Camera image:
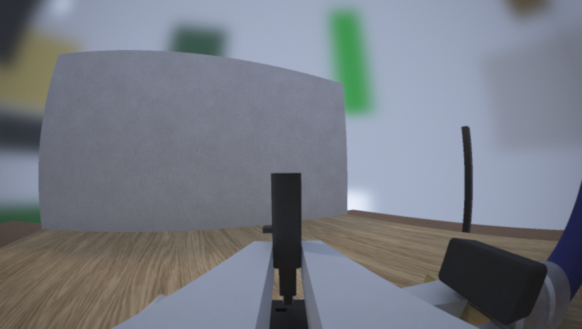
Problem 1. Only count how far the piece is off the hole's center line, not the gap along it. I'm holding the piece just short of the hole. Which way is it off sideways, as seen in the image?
Right.

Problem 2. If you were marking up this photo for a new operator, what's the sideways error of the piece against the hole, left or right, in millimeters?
Right, 2.8 mm

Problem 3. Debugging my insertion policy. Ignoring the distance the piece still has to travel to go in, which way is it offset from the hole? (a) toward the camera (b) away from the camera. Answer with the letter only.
b

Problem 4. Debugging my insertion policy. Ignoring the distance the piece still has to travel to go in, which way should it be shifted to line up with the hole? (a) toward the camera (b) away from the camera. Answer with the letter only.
a

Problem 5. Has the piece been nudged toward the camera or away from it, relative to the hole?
Away from it
